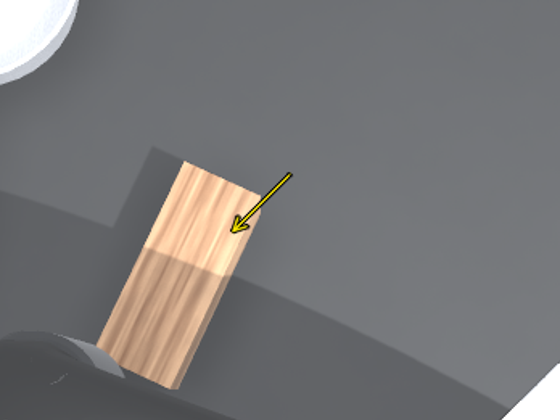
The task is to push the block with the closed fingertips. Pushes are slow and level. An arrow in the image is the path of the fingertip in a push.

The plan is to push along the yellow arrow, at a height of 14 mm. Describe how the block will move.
It slides along with almost no turn.
